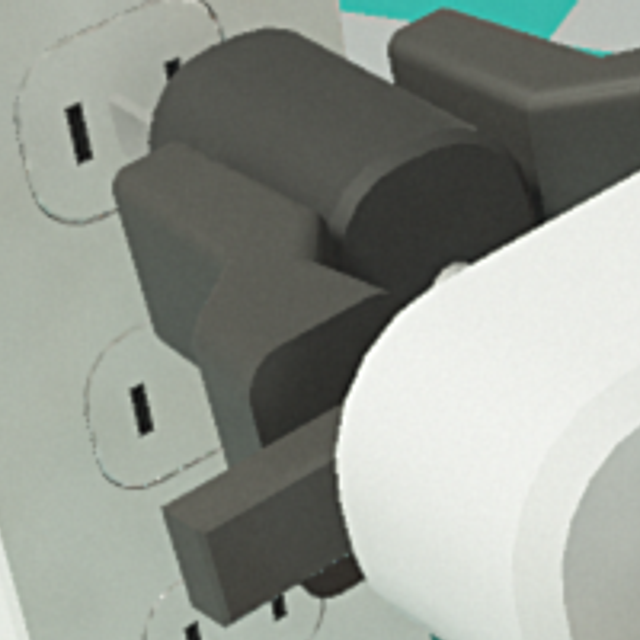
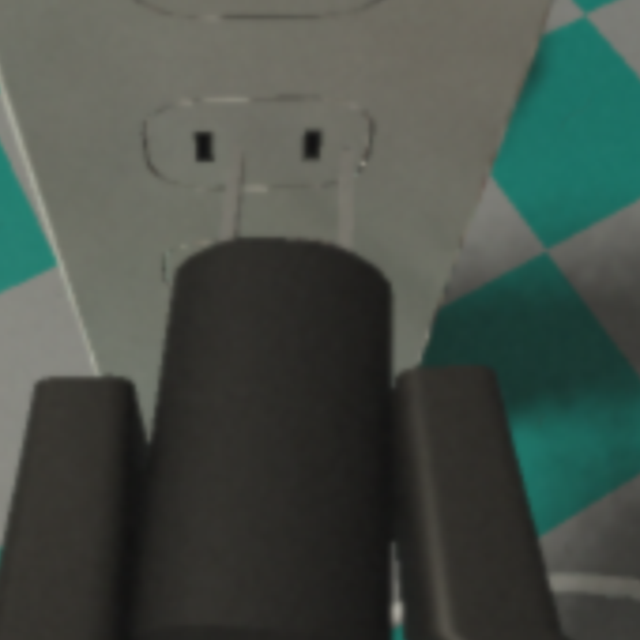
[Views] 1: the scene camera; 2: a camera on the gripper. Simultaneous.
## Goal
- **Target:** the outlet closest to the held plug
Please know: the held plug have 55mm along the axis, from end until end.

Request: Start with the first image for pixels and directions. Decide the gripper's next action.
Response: Tilt the held plug's rear end 9° to the far side, pivoting on its leading end. Move the held plug 3 mm toward the bottom of the picture and 2 mm to the near side. Then slide it straight in.
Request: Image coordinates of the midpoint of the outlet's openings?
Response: (128, 110)
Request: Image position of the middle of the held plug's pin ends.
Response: (170, 99)
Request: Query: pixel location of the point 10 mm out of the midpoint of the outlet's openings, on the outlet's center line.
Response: (182, 145)
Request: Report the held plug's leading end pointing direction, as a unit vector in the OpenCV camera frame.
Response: [-0.59, -0.46, 0.66]
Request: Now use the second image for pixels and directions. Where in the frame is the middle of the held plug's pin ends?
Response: (292, 160)
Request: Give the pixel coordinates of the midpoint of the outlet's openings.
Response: (258, 146)
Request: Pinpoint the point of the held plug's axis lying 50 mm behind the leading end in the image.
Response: (259, 622)
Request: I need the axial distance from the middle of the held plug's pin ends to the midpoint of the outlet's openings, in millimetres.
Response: 2 mm
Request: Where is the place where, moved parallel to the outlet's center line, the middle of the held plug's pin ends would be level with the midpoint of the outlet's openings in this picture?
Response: (291, 143)
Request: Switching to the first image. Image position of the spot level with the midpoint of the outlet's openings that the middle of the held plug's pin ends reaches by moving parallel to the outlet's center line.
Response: (157, 91)
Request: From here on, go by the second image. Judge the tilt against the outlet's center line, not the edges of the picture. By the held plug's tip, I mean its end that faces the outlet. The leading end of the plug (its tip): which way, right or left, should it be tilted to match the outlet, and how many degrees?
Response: Left, 5°
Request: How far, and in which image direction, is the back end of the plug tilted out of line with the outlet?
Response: 5° to the left
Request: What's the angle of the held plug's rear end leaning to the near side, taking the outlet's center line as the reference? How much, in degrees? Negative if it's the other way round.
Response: 7
